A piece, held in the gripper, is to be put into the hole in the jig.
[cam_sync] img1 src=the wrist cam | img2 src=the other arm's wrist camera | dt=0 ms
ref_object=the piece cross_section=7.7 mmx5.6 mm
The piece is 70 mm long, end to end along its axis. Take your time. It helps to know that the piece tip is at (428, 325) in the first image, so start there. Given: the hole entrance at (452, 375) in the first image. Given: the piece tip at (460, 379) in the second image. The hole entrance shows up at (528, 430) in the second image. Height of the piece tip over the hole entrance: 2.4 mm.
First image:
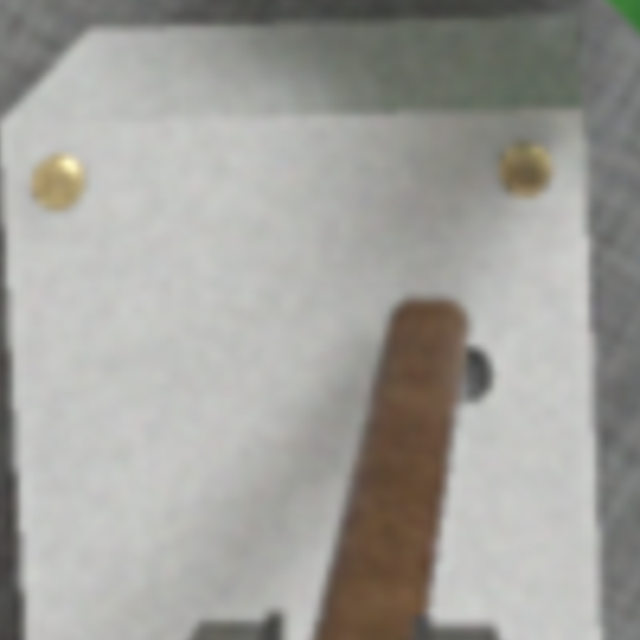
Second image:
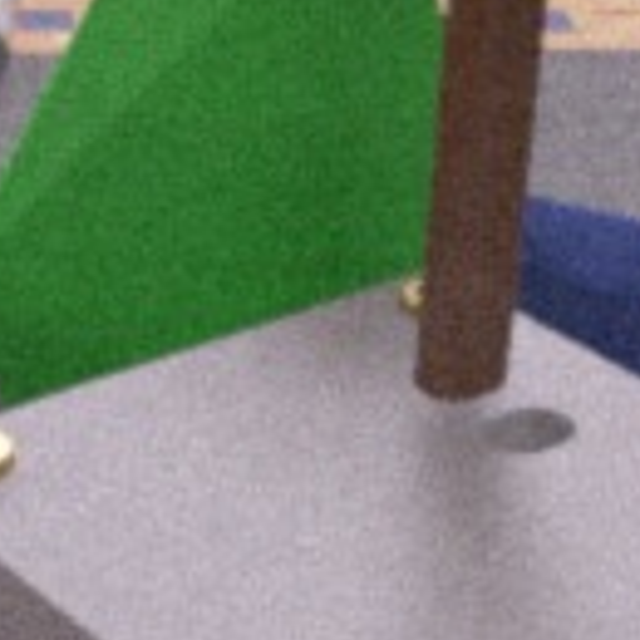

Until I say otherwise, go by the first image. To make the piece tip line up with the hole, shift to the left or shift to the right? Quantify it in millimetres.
right, 2.7 mm

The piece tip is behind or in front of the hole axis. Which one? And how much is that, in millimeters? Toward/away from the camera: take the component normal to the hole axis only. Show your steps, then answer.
The first image: tip at (428, 325), hole at (452, 375)
The second image: tip at (460, 379), hole at (528, 430)
Let g be the gap along the axis, d the offset away from the first image's camera, and s the offset to the right in the first image
s ≈ -2.7 mm
In the first image it looks -4.0 mm out along the axis: 0.42 g + 0.91 d + 0.02 s = -4.0
In the second image it looks 3.4 mm out along the axis: 0.87 g - 0.39 d + 0.3 s = 3.4
Solving: g = 2.4 mm, d = -5.4 mm
Answer: in front, 5.4 mm

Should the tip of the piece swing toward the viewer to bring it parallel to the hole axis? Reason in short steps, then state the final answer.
If it were straight, the piece would be seen about 23° from end-on
It's seen about 26° from end-on
Its rear end leans 26 - 23 = 3° away from the viewer, so its tip points toward the viewer
Answer: no

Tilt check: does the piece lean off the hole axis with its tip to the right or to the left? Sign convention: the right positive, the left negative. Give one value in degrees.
1
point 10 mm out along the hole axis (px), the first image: (446, 425)
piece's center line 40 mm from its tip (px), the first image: (378, 586)
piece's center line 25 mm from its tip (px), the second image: (489, 82)
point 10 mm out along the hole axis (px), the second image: (539, 313)
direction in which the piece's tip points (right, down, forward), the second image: [-0.07, 0.87, 0.49]
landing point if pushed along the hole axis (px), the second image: (458, 406)
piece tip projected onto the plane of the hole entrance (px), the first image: (430, 315)

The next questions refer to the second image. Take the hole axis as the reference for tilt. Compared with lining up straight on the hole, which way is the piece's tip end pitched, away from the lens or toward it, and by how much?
Away from the lens, 3°

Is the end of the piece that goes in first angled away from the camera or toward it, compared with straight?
away

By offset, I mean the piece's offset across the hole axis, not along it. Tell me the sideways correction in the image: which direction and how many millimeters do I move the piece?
Right, 5.5 mm
